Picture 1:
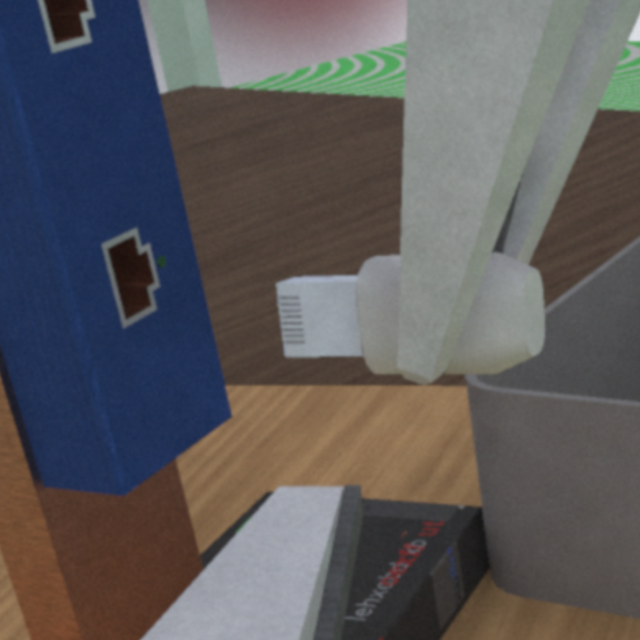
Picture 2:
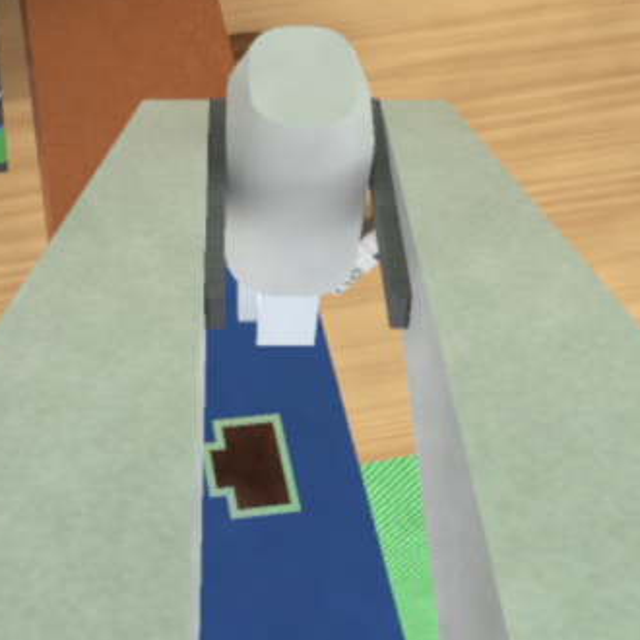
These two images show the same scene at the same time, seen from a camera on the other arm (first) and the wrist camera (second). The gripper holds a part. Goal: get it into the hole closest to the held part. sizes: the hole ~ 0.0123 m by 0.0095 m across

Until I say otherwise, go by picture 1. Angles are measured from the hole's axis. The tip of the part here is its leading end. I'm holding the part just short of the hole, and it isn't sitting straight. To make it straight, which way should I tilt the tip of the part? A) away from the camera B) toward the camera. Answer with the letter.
A

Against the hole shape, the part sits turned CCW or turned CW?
CW

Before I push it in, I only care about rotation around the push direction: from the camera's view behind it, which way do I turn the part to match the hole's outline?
Counterclockwise

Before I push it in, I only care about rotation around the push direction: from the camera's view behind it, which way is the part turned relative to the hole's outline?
Clockwise

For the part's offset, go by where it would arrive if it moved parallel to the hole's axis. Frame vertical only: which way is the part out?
Toward the bottom

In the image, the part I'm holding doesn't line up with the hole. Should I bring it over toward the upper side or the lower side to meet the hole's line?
upper

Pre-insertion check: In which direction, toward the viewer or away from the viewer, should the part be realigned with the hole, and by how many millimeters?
Toward the viewer, 1.7 mm

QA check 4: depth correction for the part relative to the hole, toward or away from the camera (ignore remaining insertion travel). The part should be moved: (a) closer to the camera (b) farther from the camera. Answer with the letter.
a

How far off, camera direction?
1.7 mm too far from the camera.

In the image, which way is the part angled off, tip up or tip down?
Tip down
